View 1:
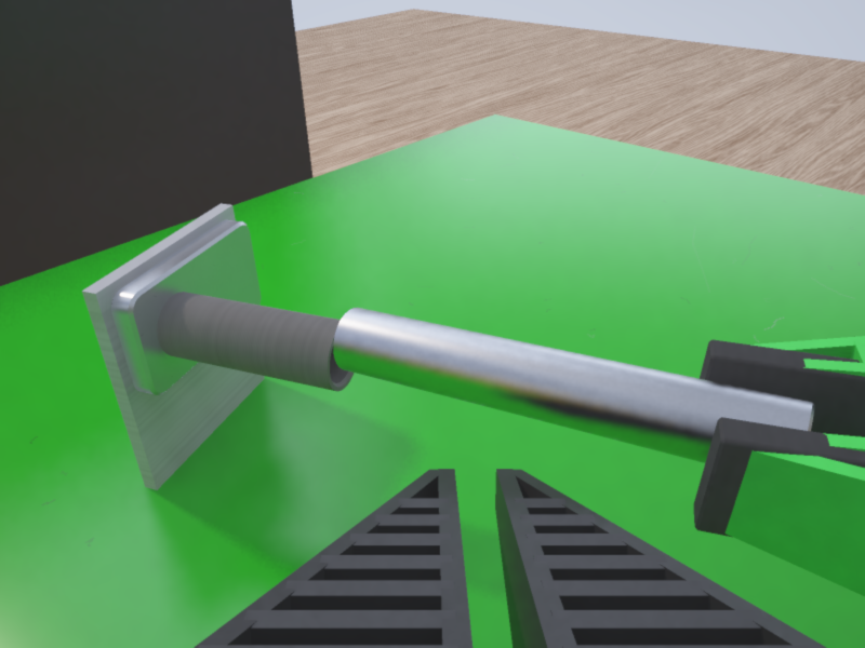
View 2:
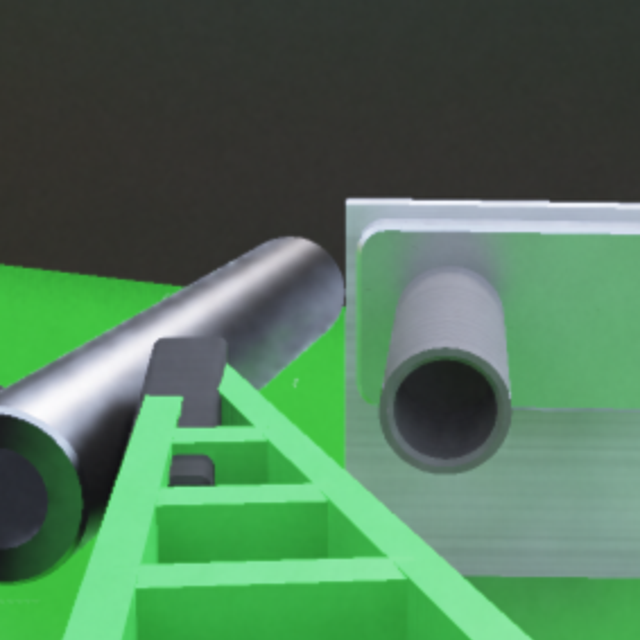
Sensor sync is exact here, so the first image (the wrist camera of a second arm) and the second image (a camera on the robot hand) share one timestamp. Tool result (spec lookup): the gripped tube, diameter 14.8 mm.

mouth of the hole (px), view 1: (344, 356)
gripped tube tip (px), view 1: (352, 339)
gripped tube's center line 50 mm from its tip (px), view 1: (558, 387)
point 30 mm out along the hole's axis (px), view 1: (446, 376)
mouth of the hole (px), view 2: (445, 411)
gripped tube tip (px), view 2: (291, 290)
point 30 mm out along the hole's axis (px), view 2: (442, 482)
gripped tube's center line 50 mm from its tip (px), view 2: (175, 372)
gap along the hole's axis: 14.9 mm
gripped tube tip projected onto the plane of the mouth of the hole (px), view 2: (302, 266)
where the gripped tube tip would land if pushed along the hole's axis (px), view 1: (296, 328)

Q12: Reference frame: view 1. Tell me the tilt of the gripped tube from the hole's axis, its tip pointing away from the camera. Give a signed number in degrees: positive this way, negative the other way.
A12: 8

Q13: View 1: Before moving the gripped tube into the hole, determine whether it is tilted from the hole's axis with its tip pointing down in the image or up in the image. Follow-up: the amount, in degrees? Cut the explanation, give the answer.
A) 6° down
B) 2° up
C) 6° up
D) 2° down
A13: B

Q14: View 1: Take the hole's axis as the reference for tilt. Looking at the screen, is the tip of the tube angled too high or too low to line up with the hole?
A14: Too high

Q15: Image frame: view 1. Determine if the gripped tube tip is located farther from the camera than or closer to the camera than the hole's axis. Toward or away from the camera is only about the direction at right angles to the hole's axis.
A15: closer

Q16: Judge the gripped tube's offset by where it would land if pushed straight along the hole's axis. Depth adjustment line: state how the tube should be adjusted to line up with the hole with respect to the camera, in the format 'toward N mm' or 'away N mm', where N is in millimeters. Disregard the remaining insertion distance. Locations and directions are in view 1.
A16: away 29.8 mm

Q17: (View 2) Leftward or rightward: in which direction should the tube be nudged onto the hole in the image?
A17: Rightward

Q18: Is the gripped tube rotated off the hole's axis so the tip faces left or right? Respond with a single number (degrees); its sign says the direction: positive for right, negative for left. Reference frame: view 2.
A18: 9
